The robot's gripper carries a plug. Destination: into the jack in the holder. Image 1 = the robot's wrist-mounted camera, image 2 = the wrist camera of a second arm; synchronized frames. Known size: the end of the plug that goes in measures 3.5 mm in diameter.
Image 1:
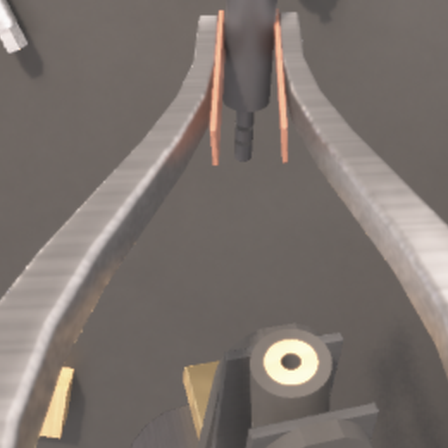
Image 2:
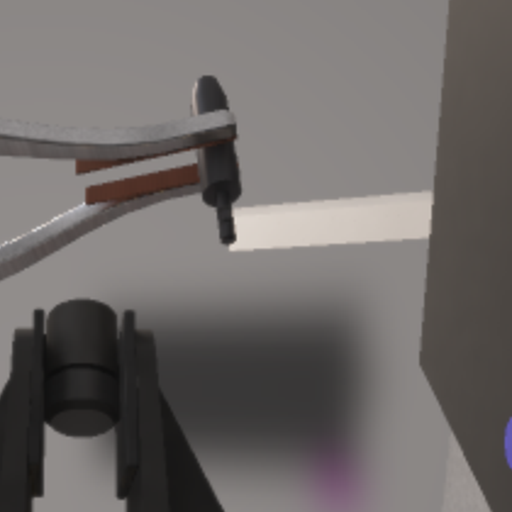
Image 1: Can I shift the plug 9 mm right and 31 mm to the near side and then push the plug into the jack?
Not yet. Swing the plug's rear end 4 deg left, pivoting on its tip. Then make that move, and guide it straight in.
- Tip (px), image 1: [242, 158]
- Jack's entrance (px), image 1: [291, 361]
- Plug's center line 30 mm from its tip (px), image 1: [250, 23]
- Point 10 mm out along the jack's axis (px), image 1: [291, 322]
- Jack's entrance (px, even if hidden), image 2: [81, 320]
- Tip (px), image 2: [228, 242]
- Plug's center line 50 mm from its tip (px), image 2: [206, 87]
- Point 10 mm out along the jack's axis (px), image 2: [82, 283]
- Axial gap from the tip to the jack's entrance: 22 mm
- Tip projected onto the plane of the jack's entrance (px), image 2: [240, 320]
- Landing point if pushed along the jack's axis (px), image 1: [245, 239]
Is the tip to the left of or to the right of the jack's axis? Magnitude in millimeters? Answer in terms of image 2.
Right, 32 mm
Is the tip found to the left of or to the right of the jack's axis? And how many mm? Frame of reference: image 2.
Right, 32 mm
